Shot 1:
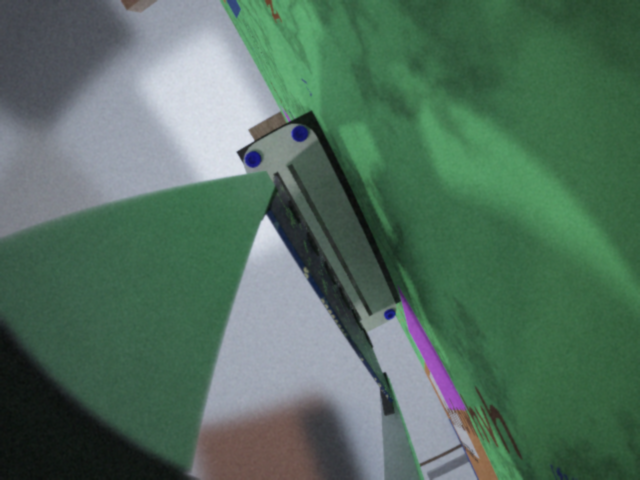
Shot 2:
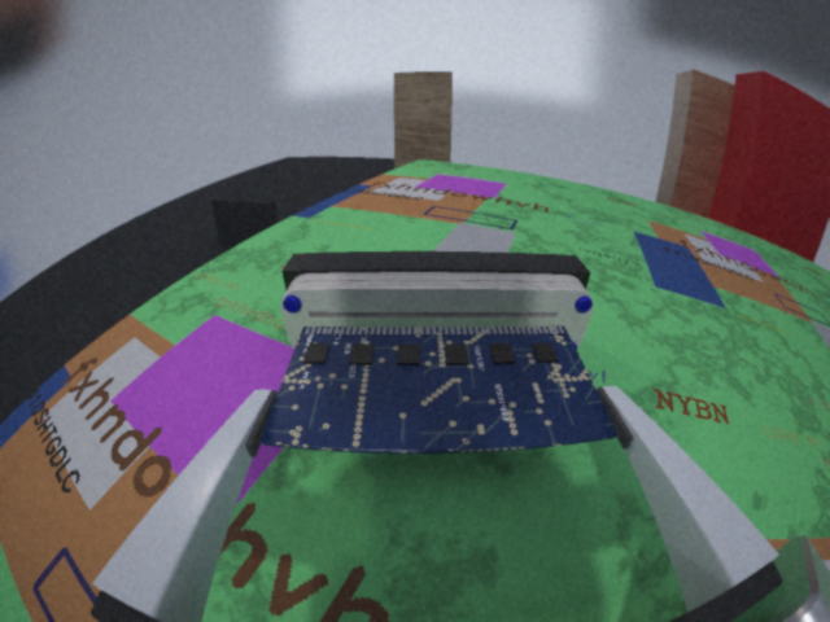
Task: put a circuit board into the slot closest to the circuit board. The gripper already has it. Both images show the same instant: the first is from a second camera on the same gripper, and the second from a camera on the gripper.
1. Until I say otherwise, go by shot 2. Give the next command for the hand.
It's lined up and straight, so push it straight in.
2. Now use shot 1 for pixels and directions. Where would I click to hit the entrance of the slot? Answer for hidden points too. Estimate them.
[324, 258]
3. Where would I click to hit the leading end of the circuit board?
[327, 266]
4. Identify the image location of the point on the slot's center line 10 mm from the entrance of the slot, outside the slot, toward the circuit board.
[327, 268]
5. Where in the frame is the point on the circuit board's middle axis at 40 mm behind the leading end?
[346, 326]
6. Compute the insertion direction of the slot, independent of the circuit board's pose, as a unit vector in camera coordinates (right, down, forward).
[-0.13, -0.38, 0.91]
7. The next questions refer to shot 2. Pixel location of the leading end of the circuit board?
[436, 328]
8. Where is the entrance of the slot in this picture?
[435, 314]
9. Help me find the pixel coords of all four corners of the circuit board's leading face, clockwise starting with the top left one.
[309, 326], [558, 325], [557, 329], [310, 330]
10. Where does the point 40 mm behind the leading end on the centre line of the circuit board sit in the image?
[444, 428]
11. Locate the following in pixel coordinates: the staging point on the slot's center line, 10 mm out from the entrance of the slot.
[437, 332]
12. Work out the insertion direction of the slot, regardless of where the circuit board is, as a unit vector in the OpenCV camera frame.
[0.00, -0.57, 0.82]
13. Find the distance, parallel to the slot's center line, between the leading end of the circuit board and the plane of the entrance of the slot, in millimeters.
8.0 mm
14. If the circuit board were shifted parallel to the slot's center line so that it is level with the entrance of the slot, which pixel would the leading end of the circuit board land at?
[435, 314]
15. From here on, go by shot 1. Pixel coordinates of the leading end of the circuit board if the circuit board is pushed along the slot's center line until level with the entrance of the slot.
[324, 258]
